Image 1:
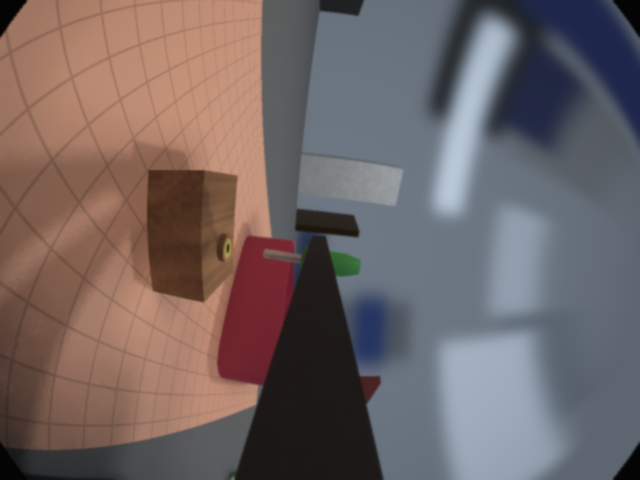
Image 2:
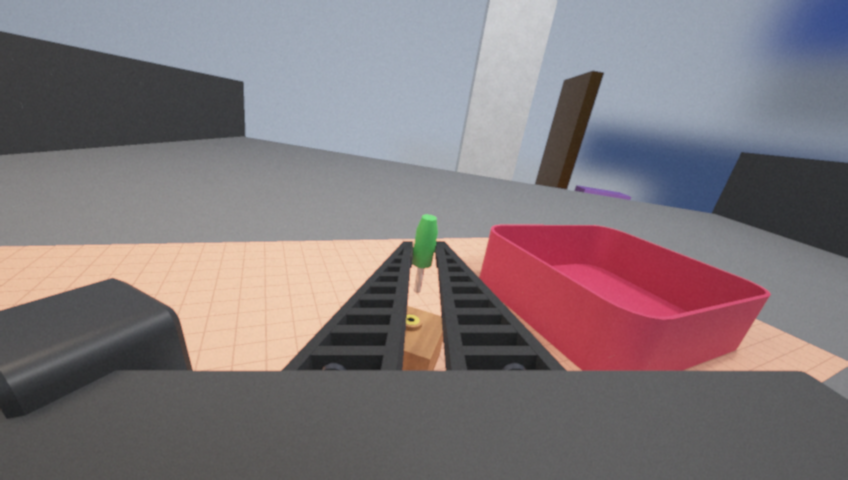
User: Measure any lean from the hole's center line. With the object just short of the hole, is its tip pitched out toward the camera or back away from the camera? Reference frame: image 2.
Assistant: Back away from the camera
